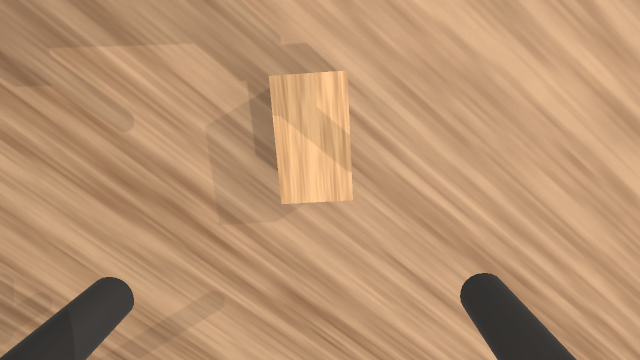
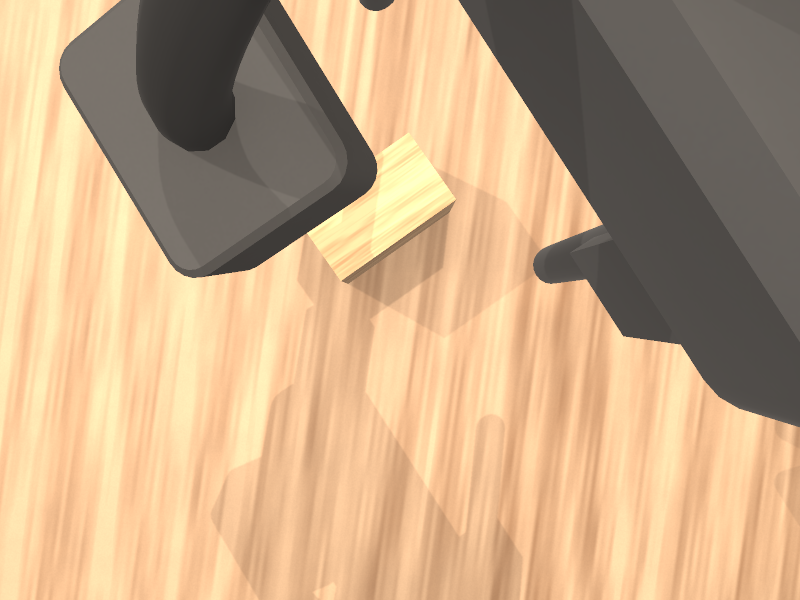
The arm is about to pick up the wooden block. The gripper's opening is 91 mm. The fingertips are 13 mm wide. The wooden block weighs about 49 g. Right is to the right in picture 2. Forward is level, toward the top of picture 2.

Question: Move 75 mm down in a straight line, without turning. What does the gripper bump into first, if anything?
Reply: Nothing
